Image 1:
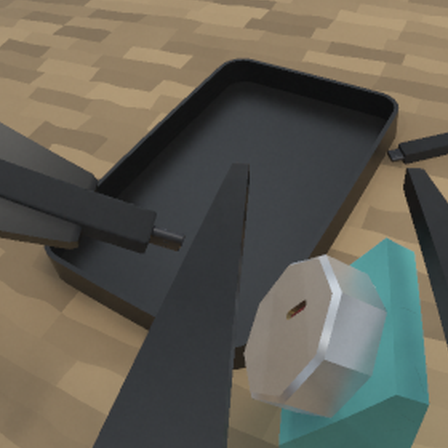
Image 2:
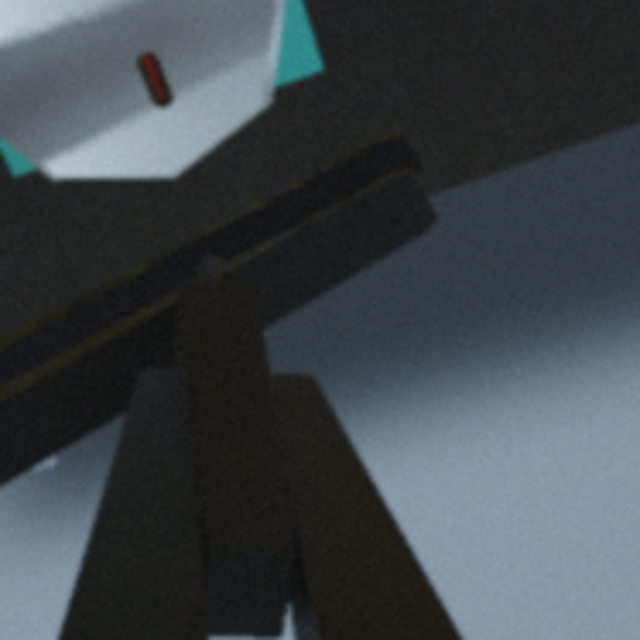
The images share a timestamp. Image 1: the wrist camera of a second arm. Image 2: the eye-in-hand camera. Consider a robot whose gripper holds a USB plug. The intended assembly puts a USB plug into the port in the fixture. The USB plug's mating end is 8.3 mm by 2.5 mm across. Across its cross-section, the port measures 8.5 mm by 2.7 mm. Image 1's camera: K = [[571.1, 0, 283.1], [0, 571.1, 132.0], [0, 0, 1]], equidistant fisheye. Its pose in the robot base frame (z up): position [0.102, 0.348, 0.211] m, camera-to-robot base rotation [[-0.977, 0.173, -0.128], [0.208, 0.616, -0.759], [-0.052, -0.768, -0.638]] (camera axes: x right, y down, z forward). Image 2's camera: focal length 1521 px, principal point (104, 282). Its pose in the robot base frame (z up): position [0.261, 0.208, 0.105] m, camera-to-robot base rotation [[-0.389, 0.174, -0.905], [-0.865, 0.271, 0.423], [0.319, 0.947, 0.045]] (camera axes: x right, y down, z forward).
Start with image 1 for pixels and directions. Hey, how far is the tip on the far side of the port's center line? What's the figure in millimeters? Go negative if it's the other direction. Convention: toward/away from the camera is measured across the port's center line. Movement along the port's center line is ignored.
-3
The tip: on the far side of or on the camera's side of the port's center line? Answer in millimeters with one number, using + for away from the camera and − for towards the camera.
-3
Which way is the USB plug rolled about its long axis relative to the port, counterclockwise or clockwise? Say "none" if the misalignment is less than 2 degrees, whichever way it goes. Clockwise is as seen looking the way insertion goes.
Clockwise
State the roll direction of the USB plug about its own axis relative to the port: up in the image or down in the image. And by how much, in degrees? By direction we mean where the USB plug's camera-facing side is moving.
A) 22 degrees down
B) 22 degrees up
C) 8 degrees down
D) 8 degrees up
A
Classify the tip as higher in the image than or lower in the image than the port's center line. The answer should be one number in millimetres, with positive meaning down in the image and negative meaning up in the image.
-3
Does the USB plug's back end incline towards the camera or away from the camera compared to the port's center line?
Away
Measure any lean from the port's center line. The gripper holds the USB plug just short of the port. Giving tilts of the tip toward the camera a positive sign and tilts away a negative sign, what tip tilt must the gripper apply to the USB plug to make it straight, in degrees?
-11°
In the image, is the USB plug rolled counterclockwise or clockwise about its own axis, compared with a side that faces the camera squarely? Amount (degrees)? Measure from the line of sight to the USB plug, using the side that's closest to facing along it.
15 degrees counterclockwise
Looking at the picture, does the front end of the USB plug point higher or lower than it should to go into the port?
higher
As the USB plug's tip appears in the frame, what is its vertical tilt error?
Tip tilted up
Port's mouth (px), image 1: (296, 310)
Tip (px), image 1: (181, 243)
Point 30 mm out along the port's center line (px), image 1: (187, 262)
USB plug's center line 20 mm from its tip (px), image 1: (93, 215)
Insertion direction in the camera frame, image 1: [0.82, 0.47, 0.33]
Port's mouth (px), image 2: (155, 80)
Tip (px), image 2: (209, 289)
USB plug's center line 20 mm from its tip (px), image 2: (222, 391)
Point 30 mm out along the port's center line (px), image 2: (185, 238)
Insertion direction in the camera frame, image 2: [-0.08, -0.65, 0.75]
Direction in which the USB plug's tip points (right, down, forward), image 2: [0.00, -0.47, 0.88]
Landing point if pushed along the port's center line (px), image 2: (172, 106)
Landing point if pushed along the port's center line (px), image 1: (307, 300)
